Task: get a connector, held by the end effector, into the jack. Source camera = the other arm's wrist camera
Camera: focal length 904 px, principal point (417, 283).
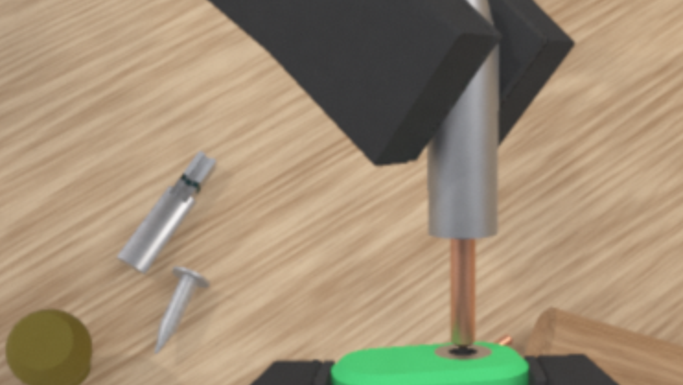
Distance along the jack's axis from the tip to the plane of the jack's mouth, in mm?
1 mm
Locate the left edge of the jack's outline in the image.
(448, 351)
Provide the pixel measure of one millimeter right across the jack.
6.2
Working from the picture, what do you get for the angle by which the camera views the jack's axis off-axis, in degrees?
74 degrees
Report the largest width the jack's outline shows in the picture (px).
30 px
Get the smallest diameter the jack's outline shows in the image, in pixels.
8 px
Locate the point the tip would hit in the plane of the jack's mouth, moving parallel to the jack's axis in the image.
(463, 351)
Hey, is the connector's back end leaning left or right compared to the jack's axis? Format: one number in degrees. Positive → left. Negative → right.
0
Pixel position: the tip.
(463, 344)
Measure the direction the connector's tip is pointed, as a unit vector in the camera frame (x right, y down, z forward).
[0.01, 0.98, 0.20]
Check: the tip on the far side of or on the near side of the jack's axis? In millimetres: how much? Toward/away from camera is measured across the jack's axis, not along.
0 mm
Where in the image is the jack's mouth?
(463, 351)
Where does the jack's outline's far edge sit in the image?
(463, 347)
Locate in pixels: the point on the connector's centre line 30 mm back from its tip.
(462, 156)
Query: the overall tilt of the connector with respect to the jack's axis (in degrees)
0 degrees
